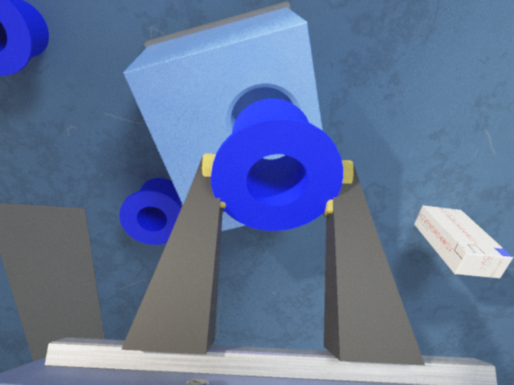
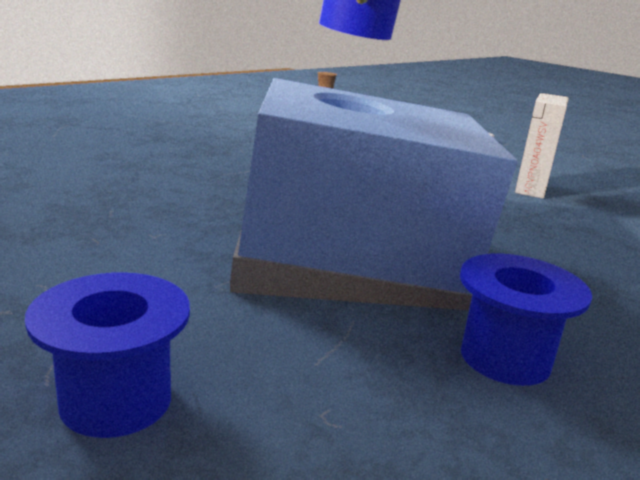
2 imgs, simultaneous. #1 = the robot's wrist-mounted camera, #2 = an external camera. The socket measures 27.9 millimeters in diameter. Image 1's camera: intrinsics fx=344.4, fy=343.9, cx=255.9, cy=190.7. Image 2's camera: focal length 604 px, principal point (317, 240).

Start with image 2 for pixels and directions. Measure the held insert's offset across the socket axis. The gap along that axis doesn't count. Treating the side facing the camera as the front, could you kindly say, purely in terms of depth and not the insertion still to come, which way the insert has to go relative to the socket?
Toward the front
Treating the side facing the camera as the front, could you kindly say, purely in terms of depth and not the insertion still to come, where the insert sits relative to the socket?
Behind it
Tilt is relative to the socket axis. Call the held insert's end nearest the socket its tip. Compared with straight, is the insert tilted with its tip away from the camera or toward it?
It's tilted with its tip away from the camera.
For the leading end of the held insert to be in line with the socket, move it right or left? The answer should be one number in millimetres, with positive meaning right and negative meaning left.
4.8
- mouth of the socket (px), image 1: (264, 121)
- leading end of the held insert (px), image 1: (271, 137)
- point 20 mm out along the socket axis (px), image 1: (269, 142)
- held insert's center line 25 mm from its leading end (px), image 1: (276, 176)
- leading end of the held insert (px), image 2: (355, 30)
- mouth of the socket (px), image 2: (353, 102)
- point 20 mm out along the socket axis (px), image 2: (364, 50)
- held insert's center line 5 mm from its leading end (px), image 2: (358, 16)
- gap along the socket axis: 26.0 mm
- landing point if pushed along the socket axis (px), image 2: (341, 100)
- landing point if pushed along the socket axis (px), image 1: (264, 110)
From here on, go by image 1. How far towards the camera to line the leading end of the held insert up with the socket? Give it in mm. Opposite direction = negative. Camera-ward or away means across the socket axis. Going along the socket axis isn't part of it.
-4.7
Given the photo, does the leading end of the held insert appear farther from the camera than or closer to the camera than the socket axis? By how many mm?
closer, 4.7 mm
